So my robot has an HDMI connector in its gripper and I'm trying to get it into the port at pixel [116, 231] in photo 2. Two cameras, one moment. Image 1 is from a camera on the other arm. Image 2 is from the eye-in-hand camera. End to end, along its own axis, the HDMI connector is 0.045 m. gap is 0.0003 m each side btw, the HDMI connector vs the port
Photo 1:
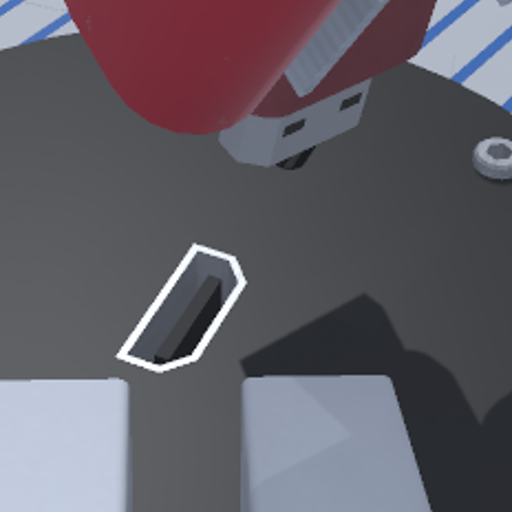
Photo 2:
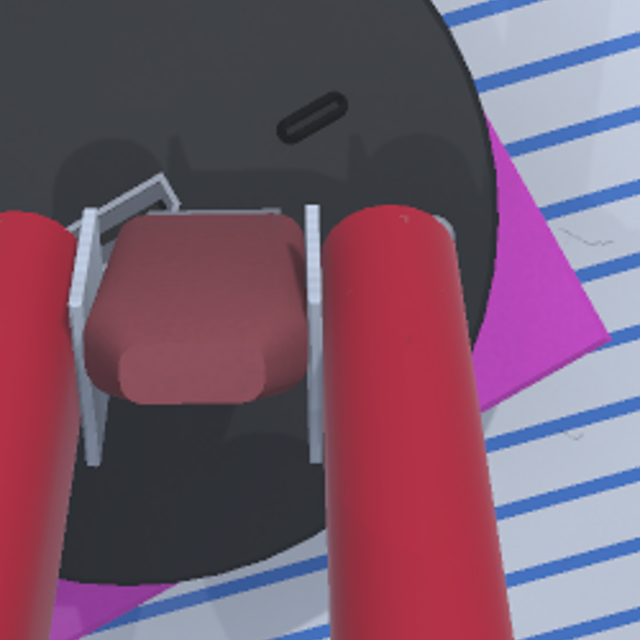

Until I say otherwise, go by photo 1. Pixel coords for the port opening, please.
(189, 309)
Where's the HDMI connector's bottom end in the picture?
(297, 130)
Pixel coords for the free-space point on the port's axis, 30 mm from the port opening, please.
(190, 35)
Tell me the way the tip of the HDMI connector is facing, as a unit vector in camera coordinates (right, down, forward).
[-0.12, 0.64, 0.76]
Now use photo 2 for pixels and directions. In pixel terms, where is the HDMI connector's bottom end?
(214, 229)
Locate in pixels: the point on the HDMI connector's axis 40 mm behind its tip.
(195, 353)
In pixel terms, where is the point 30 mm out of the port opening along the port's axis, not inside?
(81, 250)
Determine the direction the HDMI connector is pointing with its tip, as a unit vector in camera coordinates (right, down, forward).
[0.00, -0.30, 0.95]
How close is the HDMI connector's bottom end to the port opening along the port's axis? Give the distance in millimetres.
14.2 mm
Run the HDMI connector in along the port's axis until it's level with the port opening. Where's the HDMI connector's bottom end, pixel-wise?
(221, 222)
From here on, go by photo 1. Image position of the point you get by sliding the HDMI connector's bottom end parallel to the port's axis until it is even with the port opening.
(290, 250)
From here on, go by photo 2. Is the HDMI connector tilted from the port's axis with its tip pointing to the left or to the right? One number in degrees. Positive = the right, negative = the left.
-0.7
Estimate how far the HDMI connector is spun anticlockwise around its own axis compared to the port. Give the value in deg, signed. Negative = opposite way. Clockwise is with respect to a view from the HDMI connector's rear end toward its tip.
-29.0
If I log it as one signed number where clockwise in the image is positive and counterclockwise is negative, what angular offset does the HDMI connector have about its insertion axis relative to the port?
29.0°
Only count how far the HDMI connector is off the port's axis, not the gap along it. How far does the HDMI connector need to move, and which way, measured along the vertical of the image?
1.0 mm toward the bottom
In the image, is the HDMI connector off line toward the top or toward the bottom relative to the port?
Toward the top
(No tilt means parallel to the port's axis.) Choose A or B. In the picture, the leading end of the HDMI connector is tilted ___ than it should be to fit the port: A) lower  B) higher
B
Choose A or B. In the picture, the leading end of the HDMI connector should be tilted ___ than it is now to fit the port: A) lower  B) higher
A
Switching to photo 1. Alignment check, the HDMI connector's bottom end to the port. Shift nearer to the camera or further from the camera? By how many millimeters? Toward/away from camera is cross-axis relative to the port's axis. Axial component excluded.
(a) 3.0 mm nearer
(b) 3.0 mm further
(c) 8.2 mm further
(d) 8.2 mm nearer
d
